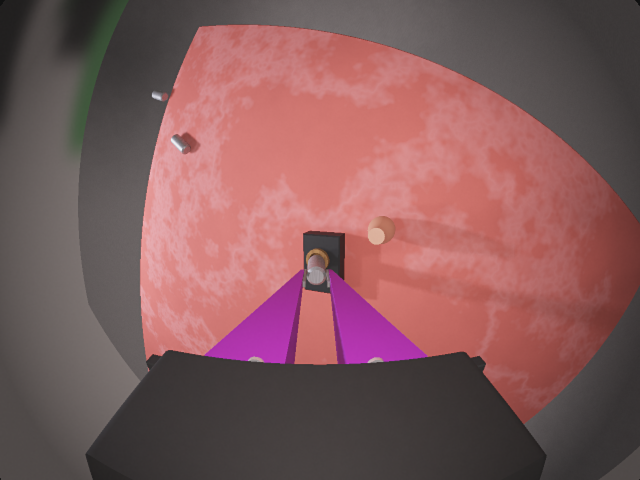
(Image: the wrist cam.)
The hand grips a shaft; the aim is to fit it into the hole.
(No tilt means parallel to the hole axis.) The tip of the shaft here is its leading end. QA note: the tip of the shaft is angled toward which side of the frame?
Left
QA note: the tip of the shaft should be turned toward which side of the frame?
Right
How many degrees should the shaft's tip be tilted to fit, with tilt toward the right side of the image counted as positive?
23°
